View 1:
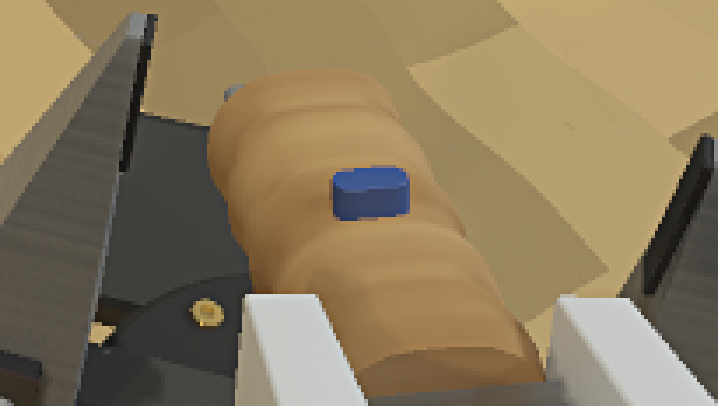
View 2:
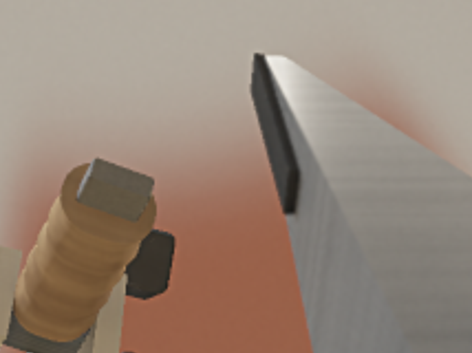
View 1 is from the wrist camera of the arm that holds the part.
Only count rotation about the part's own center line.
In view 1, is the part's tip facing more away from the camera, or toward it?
Away

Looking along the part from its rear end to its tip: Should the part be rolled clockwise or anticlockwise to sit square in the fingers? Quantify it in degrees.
Clockwise, 7.0°

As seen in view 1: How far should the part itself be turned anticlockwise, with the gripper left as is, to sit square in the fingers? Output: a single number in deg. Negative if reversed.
-7.0
